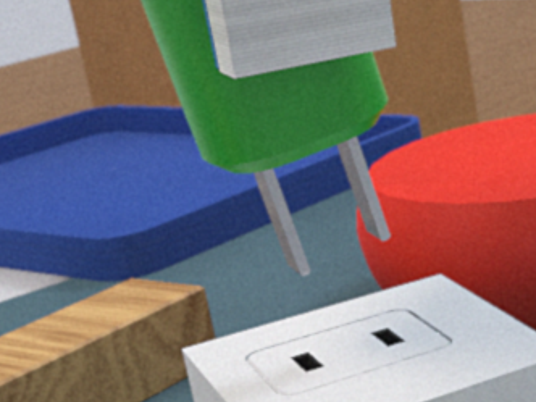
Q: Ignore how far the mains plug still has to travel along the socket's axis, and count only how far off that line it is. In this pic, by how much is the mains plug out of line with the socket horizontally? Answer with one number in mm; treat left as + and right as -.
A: -1.5 mm
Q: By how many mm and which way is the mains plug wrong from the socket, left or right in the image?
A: 1.5 mm right
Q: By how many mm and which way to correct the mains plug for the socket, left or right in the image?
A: 1.5 mm left
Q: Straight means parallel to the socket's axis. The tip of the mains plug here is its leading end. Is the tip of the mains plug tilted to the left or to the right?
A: The tip is tilted to the right.
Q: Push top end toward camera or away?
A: away
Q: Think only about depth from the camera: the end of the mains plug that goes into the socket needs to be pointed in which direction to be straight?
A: Toward the camera
